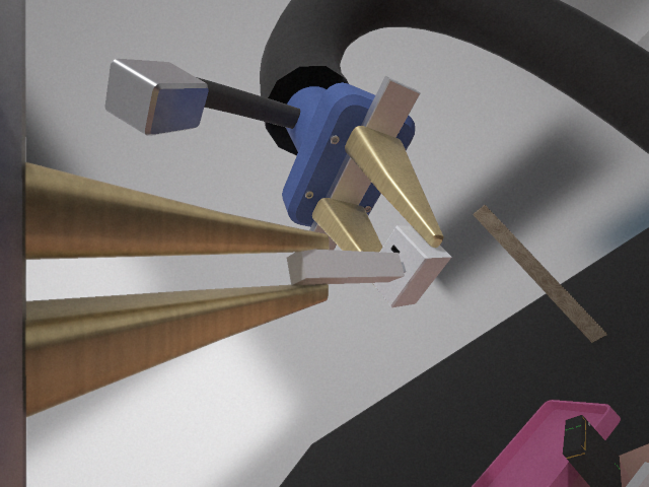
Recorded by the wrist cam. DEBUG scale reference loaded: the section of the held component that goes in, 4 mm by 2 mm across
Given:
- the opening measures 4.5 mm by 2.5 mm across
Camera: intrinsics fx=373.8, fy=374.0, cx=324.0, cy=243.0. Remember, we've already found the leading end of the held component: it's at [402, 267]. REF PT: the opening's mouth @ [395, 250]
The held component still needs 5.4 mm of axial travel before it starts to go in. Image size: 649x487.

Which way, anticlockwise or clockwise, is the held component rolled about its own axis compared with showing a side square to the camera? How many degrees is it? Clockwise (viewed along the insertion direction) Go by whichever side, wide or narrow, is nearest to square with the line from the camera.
Unclear from this view: probably between 2° anticlockwise and 33° anticlockwise. A closer look or another angle would help.
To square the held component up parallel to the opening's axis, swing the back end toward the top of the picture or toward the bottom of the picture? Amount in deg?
Down, 3°
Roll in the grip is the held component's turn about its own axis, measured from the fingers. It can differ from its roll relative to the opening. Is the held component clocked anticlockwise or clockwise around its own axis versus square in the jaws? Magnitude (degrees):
Hard to tell from this view: somewhere between 6° anticlockwise and 37° anticlockwise. A closer look or another angle would help.
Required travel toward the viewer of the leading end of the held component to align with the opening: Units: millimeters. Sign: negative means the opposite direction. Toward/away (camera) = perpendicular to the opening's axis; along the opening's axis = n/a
-7.8
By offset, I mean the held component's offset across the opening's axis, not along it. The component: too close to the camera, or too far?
Too close
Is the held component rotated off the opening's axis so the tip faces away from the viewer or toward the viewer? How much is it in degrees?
Away, 1°
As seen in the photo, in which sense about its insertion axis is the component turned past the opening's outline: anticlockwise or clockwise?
clockwise
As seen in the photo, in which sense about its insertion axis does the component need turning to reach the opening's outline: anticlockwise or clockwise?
anticlockwise
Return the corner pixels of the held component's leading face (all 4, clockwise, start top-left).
[399, 263], [403, 261], [406, 272], [402, 273]
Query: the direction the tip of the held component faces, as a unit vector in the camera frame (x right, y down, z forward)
[0.77, 0.04, 0.64]
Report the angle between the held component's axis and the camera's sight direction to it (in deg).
39°
